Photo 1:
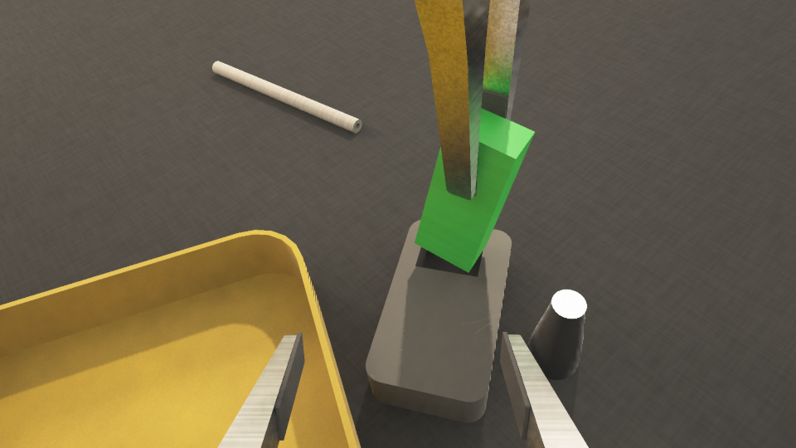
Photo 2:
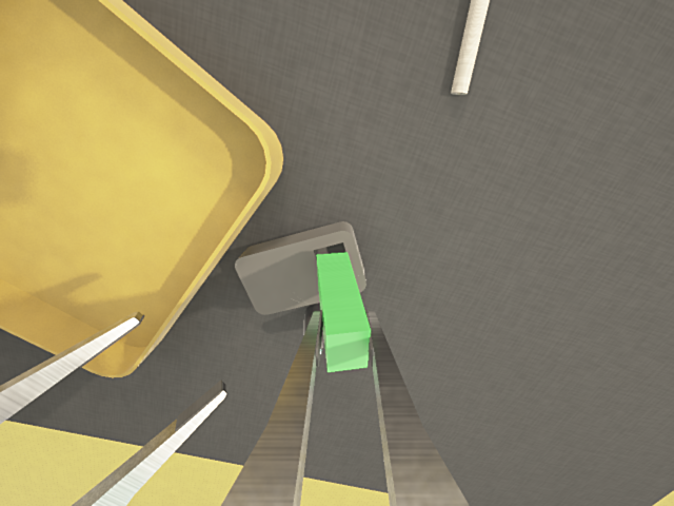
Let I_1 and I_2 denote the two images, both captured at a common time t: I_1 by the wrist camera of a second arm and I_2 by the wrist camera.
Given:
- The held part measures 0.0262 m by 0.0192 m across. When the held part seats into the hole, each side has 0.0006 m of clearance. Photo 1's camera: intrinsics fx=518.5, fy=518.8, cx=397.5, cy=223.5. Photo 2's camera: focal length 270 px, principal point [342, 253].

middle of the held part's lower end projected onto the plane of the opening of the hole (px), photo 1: [450, 254]
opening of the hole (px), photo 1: [450, 253]
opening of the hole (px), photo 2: [334, 264]
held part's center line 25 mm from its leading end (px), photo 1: [465, 203]
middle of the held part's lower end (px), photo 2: [332, 270]

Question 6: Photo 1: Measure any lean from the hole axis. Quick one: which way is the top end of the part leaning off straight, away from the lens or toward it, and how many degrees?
Away from the lens, 3.1°
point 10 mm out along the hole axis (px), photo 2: [333, 271]
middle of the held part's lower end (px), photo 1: [450, 243]

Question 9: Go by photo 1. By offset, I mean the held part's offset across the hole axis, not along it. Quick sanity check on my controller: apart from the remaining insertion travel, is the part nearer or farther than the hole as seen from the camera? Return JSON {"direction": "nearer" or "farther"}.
{"direction": "nearer"}

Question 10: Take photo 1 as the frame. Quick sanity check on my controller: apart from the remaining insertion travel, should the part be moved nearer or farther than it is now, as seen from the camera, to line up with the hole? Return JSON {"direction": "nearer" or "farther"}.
{"direction": "farther"}
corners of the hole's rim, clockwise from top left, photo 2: [313, 250], [343, 242], [354, 278], [325, 285]
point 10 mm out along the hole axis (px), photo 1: [450, 239]

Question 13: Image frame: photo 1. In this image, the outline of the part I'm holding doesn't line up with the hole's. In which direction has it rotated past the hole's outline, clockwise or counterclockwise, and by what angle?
Clockwise, 15.4°.

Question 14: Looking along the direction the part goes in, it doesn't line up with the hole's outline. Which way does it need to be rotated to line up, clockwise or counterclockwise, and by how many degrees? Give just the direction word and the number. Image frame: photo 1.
counterclockwise 15.4

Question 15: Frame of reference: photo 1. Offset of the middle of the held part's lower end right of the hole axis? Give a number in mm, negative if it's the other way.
0.1
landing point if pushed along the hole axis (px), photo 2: [332, 265]
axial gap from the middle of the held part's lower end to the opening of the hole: 7.8 mm

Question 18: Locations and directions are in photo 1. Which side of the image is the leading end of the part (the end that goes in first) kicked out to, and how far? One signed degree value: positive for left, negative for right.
13.0°

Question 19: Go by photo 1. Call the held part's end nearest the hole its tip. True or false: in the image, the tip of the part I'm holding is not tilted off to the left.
False
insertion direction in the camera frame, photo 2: [0.01, -0.39, 0.92]
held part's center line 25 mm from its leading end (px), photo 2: [337, 297]
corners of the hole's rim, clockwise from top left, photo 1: [425, 231], [485, 240], [477, 276], [415, 266]

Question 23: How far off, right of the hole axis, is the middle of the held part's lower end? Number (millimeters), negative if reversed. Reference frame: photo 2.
-0.8
